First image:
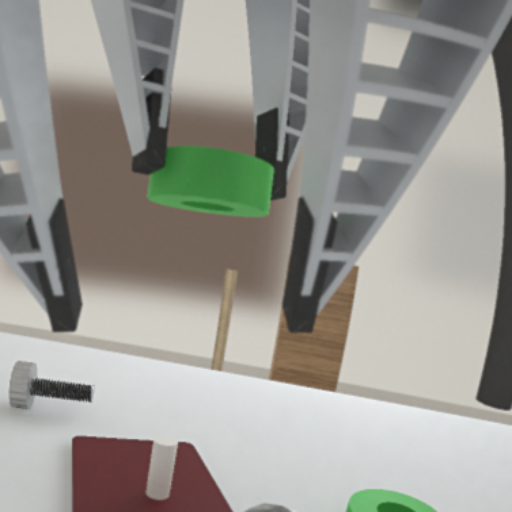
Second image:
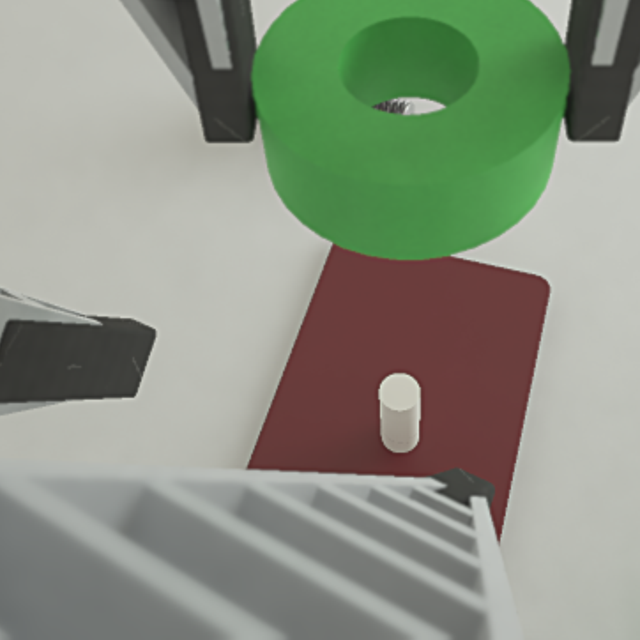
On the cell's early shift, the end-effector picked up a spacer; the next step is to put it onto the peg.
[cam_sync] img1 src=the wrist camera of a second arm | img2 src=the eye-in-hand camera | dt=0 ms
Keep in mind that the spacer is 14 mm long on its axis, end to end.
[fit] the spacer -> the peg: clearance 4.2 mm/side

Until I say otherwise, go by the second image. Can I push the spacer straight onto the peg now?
Yes. It's lined up and straight, so guide it straight on.
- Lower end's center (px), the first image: (207, 206)
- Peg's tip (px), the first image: (165, 440)
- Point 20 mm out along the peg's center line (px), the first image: (174, 383)
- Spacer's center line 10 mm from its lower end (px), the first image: (211, 174)
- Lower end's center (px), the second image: (408, 143)
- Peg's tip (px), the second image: (399, 391)
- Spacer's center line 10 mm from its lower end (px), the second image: (408, 87)
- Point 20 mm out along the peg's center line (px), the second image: (399, 341)
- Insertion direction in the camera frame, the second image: [0.07, 0.61, 0.79]
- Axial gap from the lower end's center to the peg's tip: 77 mm
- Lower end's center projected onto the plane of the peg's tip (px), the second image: (406, 405)
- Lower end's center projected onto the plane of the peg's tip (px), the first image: (173, 444)
